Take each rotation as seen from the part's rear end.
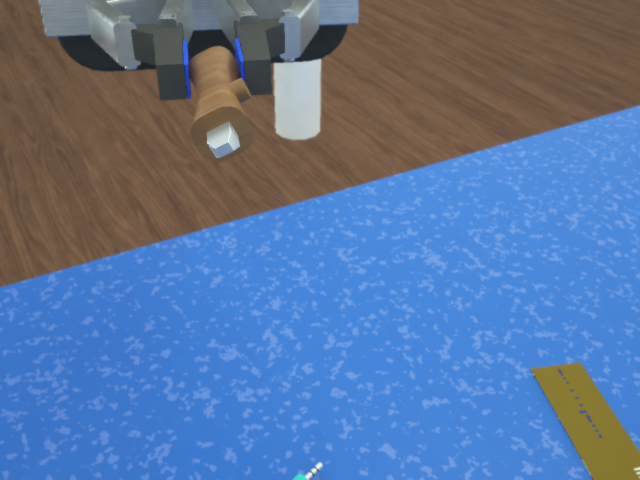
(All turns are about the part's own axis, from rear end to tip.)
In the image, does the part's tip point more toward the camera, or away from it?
toward

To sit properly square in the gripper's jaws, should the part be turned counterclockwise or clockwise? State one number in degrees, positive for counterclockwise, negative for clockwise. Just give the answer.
25

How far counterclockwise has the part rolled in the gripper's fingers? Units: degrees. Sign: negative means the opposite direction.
-25
